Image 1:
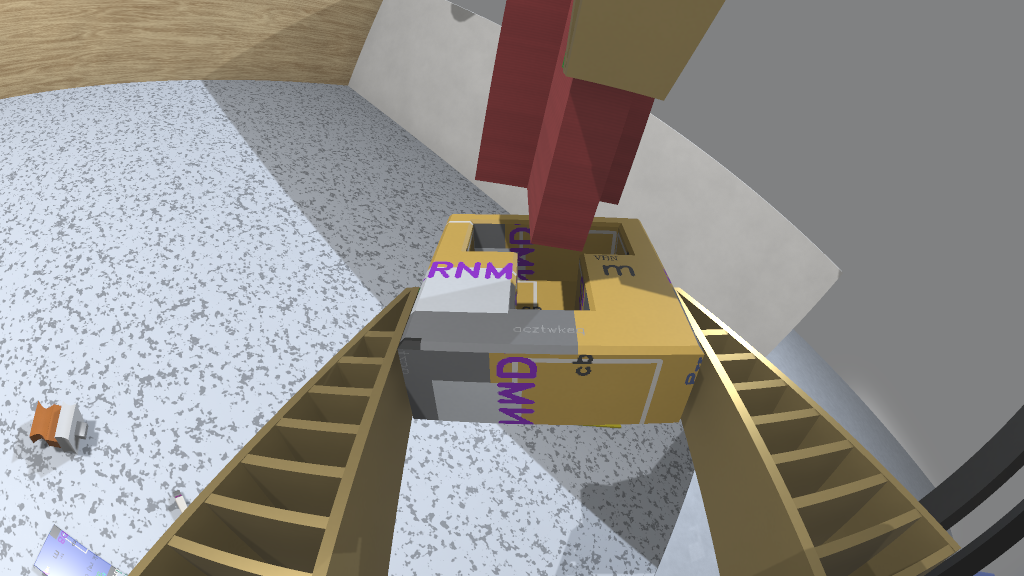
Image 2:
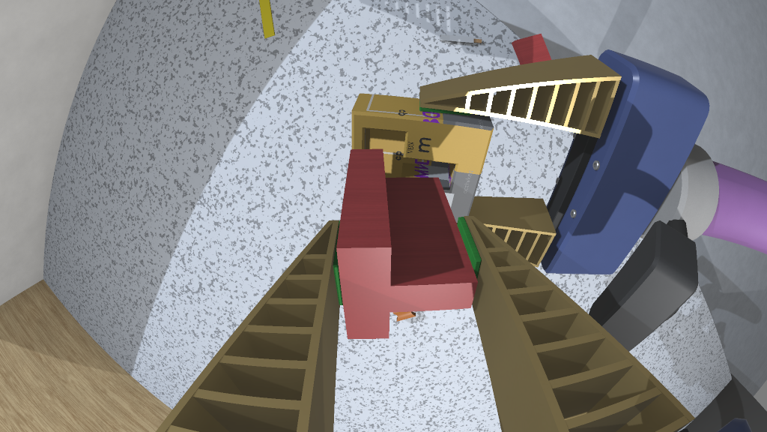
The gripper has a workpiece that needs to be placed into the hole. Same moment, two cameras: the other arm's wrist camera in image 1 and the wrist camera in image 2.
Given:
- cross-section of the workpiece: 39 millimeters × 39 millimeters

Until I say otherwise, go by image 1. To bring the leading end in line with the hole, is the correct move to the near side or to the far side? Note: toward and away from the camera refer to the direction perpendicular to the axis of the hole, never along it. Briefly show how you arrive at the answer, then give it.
Image 1: leading end at (550, 202), hole at (549, 257)
Image 2: leading end at (395, 188), hole at (408, 173)
Let g be the gap along the axis, d the offset away from image 1's camera, and s the offset to the right in image 1
s ≈ -0.4 mm
In image 1 it looks 13.7 mm out along the axis: 0.88 g + 0.48 d = 13.7
In image 2 it looks -5.3 mm across the axis (right is positive): -1.0 d + 0.09 s = -5.3
Solving: g = 12.7 mm, d = 5.3 mm
=> Near side
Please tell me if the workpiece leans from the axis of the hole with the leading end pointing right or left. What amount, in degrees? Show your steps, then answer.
Leading end at (550, 202)
30 mm back along its center line: (580, 89)
If it were straight, that would be at (554, 83)
The difference has a component of 26.0 px right
At about 4.46 px/mm, that's 26.0 / 4.46 = 5.8 mm
Its rear end leans asin(5.8 / 30) = 11° that way, so its leading end points left
=> 11° left
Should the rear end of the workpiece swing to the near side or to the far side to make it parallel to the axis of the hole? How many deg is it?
7° to the far side
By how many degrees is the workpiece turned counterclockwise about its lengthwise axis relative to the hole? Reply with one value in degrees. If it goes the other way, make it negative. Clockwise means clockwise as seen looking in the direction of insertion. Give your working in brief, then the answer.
Across its leading end, its midline runs from (473, 190) to (622, 216)
Matched to the hole, that would run from (473, 188) to (623, 218)
So it's rolled about 3° counterclockwise
=> 3
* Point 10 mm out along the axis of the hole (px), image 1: (550, 221)
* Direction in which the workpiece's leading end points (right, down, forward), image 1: [-0.18, 0.74, 0.65]
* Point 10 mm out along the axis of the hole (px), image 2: (407, 186)
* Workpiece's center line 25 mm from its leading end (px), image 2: (399, 219)
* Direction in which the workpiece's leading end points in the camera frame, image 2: [-0.03, -0.55, 0.83]
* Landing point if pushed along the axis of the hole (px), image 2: (397, 172)
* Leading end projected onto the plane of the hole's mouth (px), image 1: (548, 247)
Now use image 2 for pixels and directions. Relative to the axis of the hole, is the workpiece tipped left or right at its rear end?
Right
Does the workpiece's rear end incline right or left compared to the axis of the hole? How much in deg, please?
7° right
